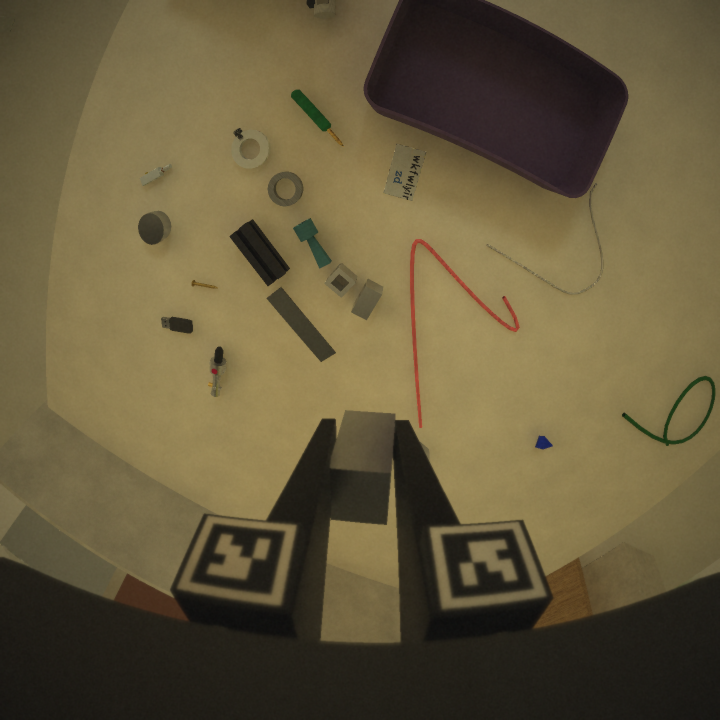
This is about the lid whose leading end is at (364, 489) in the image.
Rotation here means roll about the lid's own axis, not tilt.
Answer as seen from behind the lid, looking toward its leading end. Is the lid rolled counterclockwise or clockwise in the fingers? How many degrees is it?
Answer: Clockwise, 5.7°
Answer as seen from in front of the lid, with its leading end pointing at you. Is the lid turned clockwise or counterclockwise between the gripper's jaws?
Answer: Counterclockwise
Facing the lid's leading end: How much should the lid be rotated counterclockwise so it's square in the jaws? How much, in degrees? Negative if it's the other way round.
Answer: -5.7
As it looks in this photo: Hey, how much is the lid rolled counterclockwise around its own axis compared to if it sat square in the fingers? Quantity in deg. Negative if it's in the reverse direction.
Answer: -5.7
